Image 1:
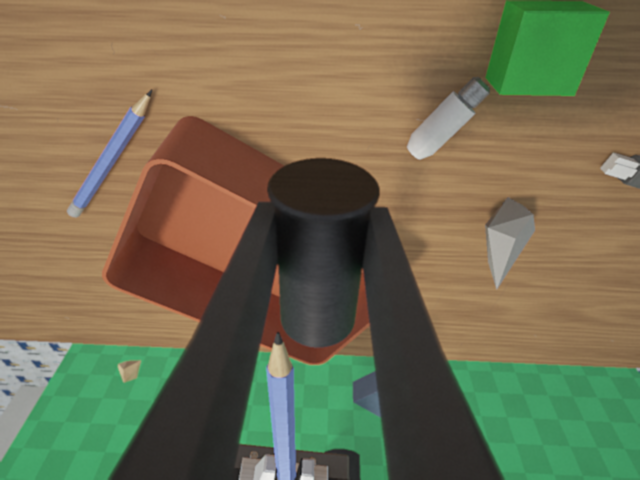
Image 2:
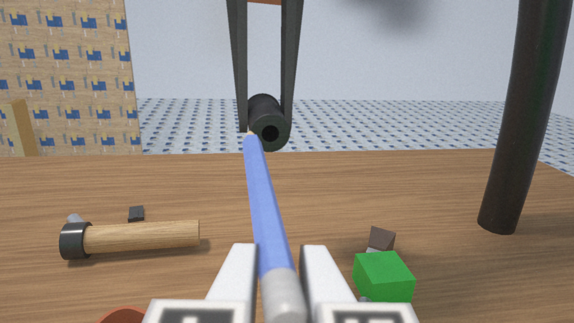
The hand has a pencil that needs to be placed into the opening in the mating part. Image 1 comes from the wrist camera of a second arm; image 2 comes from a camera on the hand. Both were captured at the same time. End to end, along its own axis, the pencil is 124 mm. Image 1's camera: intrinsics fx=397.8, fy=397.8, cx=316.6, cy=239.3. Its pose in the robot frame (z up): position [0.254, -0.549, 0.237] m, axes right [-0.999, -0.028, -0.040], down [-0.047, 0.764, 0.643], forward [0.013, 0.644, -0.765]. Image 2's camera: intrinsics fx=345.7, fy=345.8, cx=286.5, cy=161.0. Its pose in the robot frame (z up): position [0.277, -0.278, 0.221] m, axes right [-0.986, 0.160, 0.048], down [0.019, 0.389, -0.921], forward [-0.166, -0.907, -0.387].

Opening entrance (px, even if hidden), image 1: [317, 316]
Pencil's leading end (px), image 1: [278, 332]
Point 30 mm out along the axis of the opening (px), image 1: [315, 372]
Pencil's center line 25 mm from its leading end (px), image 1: [280, 378]
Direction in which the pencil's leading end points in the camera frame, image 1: [0.03, -0.76, -0.64]
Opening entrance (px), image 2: [270, 133]
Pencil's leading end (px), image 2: [249, 130]
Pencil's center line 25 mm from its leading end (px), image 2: [252, 147]
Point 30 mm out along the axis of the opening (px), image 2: [277, 154]
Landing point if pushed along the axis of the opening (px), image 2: [248, 128]
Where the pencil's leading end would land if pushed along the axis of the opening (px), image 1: [277, 323]
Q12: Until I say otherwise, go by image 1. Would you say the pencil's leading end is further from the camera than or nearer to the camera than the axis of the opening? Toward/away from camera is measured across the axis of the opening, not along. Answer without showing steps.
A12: Nearer
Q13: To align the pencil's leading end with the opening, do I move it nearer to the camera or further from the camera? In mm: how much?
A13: 2.2 mm further
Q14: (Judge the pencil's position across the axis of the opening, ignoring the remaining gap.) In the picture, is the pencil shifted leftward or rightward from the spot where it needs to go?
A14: It's shifted leftward.
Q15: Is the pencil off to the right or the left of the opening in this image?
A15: The left
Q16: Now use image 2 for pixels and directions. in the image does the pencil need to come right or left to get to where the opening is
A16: right
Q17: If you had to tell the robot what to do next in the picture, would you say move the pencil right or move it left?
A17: I'd say move it right.
